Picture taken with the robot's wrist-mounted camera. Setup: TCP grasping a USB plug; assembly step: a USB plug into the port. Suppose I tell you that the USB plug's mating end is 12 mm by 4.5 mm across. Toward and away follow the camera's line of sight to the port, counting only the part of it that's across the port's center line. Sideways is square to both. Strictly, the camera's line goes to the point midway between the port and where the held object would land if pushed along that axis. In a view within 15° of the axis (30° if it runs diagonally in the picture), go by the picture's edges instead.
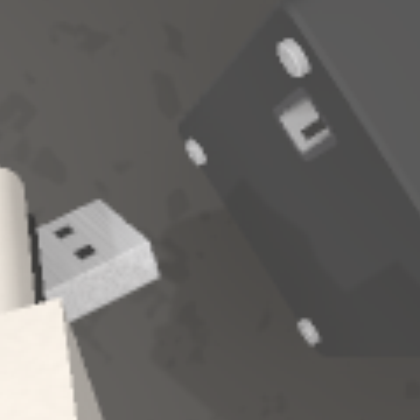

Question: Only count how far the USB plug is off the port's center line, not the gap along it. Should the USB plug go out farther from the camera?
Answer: Yes

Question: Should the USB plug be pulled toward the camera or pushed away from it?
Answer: pushed

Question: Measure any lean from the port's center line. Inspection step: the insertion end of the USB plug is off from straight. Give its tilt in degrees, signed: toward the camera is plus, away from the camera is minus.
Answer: -7°

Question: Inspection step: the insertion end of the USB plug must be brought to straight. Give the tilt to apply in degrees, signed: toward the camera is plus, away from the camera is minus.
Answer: 7°

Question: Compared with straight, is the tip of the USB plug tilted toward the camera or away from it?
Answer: The tip is tilted 7° away from the camera.

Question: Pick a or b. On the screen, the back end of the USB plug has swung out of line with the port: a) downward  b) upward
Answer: b
